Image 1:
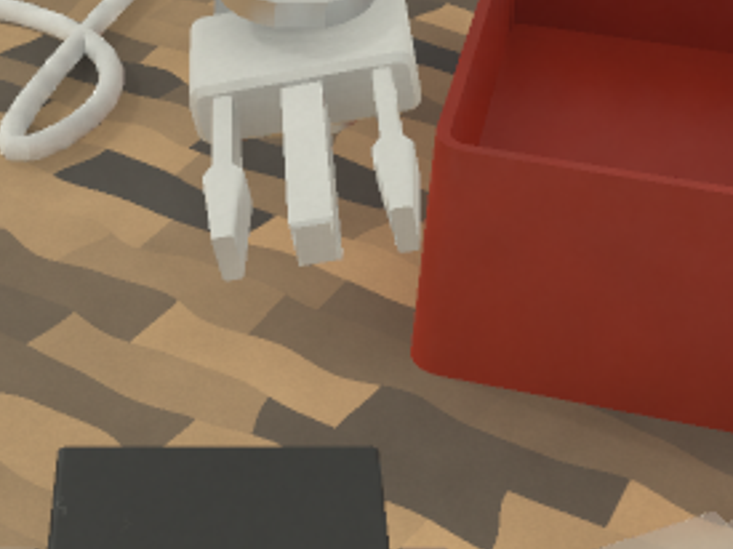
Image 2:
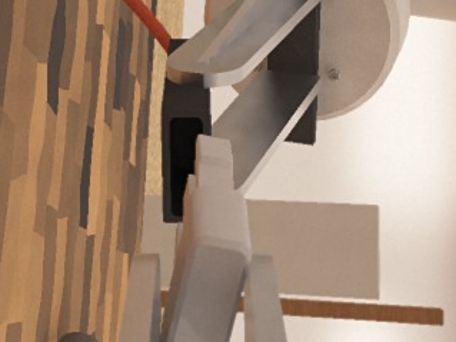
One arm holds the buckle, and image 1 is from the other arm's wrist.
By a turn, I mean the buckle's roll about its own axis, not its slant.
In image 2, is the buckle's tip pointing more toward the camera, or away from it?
away
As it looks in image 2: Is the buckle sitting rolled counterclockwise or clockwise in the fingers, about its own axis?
clockwise
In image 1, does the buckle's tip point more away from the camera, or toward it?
toward
